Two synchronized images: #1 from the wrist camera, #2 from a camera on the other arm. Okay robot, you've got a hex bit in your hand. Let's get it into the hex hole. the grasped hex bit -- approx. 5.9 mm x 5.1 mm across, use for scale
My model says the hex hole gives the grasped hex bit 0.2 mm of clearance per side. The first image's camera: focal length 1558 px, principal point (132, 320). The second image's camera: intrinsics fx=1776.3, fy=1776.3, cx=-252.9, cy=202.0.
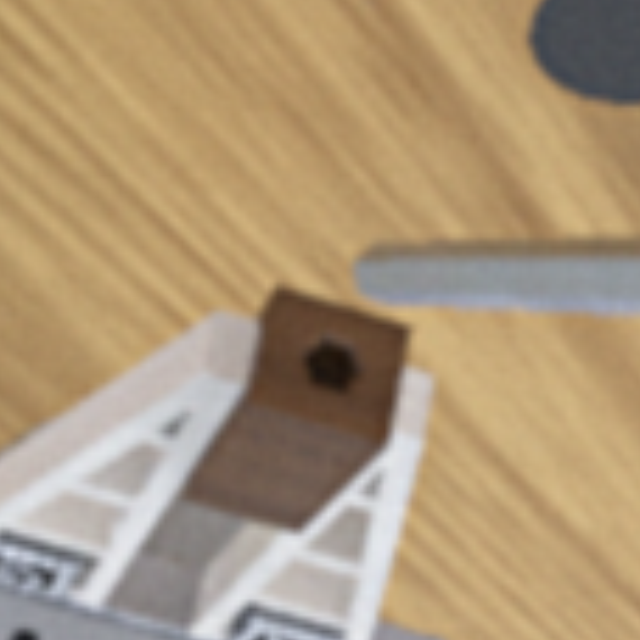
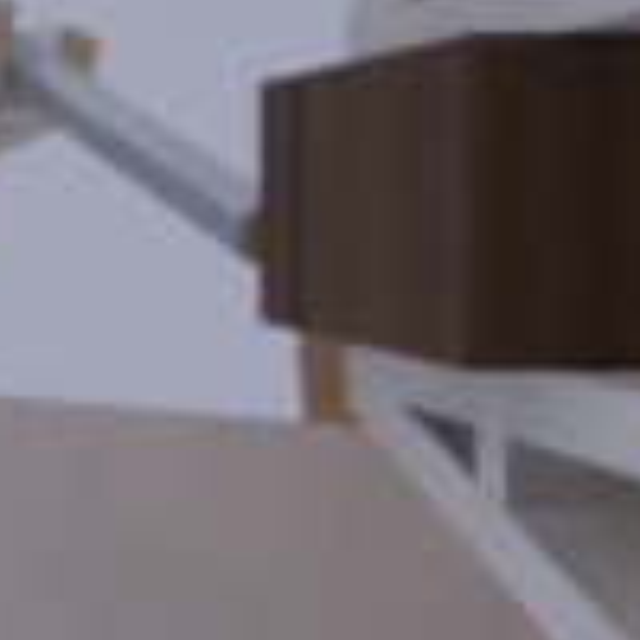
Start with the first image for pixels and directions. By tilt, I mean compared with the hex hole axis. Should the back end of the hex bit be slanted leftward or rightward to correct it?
It should be slanted leftward.
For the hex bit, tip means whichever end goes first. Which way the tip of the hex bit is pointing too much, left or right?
It points too much to the left.
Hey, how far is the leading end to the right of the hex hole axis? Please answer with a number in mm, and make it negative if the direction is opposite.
-2
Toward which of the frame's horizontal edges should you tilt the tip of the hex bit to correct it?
Toward the bottom edge
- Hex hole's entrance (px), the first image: (332, 363)
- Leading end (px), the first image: (375, 273)
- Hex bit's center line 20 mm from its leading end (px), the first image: (519, 274)
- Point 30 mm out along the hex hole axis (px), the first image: (435, 234)
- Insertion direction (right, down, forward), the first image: [-0.18, 0.41, 0.89]
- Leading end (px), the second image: (268, 234)
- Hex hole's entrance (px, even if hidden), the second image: (371, 202)
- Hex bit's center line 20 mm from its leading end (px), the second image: (134, 143)
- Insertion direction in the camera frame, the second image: [0.00, 0.00, -1.00]
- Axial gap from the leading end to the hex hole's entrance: 21 mm
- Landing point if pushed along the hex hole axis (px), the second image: (364, 240)
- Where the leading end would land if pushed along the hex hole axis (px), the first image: (309, 360)
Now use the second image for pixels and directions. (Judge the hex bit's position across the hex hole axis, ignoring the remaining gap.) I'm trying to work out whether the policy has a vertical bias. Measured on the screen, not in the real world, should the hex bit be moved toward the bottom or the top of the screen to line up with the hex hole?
Top
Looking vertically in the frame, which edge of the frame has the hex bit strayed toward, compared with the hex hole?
The bottom edge
